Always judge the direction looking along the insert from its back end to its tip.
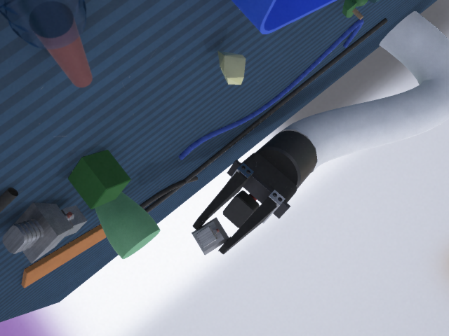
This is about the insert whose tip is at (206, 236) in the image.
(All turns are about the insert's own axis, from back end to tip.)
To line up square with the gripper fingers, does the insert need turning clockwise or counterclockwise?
Clockwise

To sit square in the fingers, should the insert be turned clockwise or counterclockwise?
Clockwise
